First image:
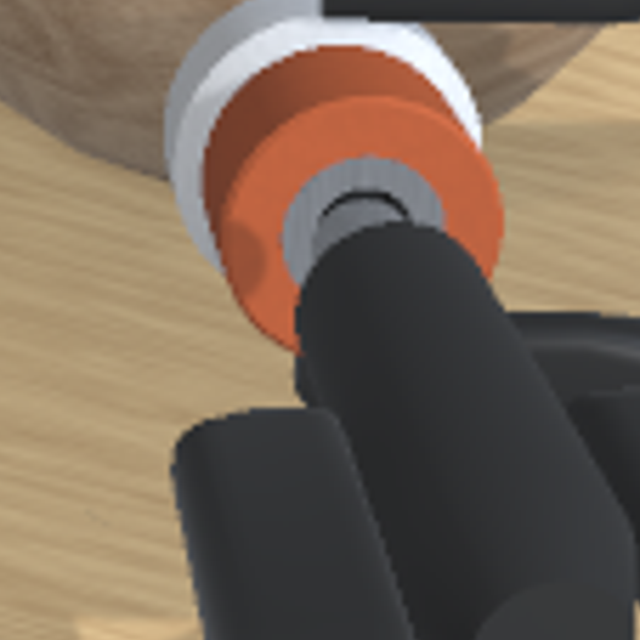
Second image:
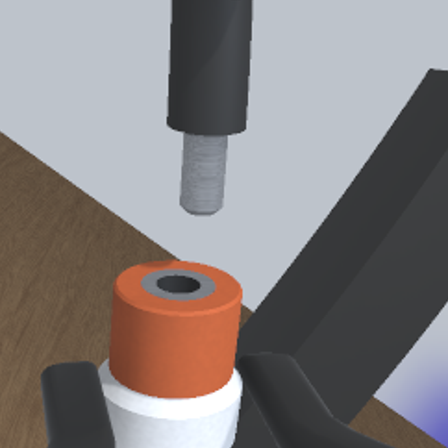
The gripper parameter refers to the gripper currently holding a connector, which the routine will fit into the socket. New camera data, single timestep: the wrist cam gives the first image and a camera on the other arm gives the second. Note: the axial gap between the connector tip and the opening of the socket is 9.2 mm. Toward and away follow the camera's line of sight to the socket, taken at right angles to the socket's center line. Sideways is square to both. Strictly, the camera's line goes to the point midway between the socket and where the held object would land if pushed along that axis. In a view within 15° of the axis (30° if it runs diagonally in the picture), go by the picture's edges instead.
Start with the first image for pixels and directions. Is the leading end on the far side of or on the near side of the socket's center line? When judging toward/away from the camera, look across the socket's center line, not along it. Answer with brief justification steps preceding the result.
The first image: leading end at (358, 243), socket at (364, 235)
The second image: leading end at (200, 210), socket at (178, 284)
Let g be the gap along the axis, d the offset away from the first image's camera, and s the offset to the right in the first image
s ≈ -0.4 mm
In the first image it looks 0.3 mm out along the axis: 0.36 g + 0.93 d = 0.3
In the second image it looks 9.4 mm out along the axis: 0.91 g - 0.27 d - 0.3 s = 9.4
Solving: g = 9.2 mm, d = -3.3 mm
=> near side
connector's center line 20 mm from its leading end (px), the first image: (423, 380)
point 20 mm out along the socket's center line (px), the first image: (424, 361)
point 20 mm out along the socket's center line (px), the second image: (189, 131)
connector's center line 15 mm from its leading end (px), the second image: (208, 93)
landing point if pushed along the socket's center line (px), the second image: (195, 277)
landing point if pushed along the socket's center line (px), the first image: (334, 191)
